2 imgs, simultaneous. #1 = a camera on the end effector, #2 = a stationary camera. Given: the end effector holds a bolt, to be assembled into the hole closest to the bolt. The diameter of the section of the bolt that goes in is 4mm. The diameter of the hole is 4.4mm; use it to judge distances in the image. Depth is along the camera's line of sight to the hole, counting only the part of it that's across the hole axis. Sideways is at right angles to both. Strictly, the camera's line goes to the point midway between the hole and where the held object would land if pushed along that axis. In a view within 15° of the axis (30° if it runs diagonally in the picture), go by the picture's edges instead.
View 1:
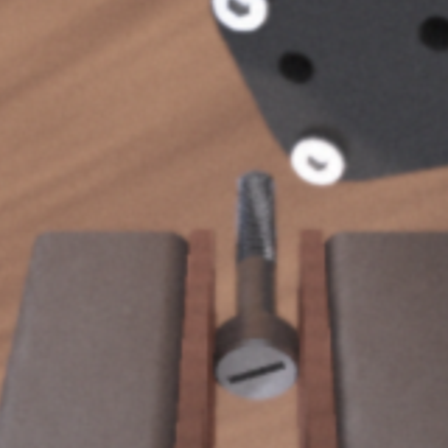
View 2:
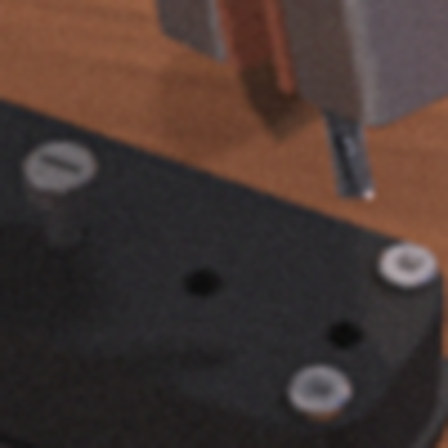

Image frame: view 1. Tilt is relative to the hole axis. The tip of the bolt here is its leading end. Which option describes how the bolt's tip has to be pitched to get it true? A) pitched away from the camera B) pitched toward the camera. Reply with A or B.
B
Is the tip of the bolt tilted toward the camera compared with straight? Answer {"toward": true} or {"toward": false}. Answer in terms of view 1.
{"toward": false}
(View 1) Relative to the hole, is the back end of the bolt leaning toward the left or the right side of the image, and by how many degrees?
Toward the right side, 17 degrees
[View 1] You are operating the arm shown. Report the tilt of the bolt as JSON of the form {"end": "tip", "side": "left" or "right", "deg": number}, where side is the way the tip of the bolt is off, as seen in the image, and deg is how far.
{"end": "tip", "side": "left", "deg": 17}
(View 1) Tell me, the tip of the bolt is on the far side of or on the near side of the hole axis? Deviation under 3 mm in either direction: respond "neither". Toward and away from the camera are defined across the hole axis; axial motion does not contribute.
neither
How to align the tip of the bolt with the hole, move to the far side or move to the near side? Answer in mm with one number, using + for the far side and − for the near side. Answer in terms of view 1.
-1.2
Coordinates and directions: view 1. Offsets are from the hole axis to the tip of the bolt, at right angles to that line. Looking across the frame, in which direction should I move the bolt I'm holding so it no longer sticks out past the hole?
To the left.
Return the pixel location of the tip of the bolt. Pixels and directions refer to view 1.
[256, 183]
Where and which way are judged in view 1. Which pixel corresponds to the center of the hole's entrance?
[296, 67]
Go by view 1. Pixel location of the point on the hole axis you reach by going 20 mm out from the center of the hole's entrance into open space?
[238, 173]
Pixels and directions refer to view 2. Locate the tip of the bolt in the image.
[356, 192]
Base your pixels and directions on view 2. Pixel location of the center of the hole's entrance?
[344, 334]
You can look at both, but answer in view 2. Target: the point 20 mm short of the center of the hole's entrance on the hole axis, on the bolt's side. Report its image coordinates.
[350, 198]
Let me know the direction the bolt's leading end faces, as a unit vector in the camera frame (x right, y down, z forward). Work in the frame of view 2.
[0.11, 0.89, 0.45]
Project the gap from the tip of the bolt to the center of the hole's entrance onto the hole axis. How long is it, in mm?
18.8 mm
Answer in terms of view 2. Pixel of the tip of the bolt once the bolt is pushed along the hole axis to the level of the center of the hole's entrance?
[350, 319]
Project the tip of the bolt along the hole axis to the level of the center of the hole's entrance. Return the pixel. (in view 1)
[308, 83]
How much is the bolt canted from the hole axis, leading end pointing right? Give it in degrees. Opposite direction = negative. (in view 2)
12
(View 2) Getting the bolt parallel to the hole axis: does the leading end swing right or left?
left
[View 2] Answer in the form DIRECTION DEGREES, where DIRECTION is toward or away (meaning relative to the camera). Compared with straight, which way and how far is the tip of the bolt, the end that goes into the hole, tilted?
toward 14
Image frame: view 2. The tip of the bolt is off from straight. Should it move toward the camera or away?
away
